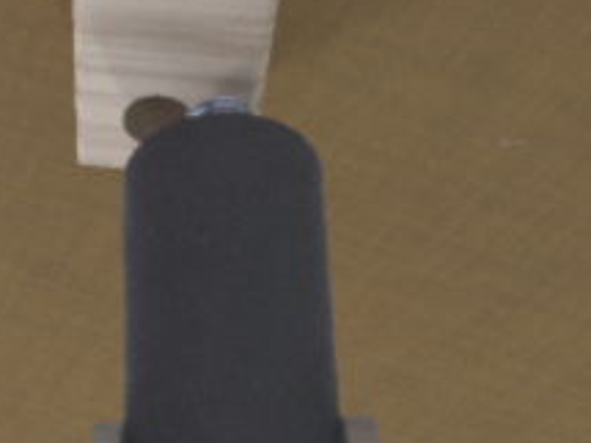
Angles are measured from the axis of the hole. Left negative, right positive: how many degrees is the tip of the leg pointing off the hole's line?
-5°

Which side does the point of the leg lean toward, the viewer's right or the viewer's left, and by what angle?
The viewer's left, 5°

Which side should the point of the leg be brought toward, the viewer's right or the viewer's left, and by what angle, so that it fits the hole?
The viewer's right, 5°

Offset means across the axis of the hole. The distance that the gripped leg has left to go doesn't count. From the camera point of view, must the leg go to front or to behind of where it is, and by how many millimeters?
To behind, 4.5 mm

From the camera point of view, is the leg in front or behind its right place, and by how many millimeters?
In front, 4.5 mm

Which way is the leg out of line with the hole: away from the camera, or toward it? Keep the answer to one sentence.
It is out of line toward the camera.

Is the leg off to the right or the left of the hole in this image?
The right
